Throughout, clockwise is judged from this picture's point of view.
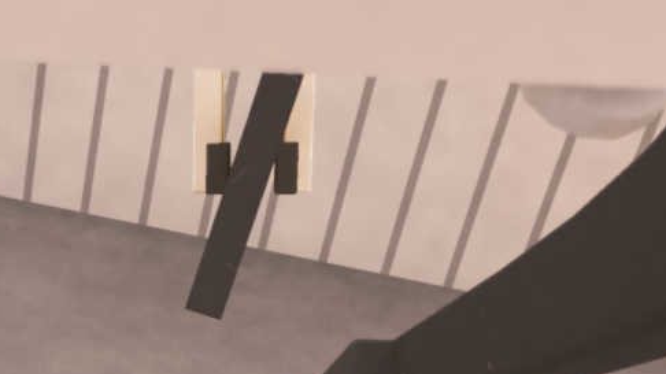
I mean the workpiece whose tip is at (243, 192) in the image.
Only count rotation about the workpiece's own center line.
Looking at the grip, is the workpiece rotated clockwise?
yes
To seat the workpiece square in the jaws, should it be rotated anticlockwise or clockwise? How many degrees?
17 degrees anticlockwise
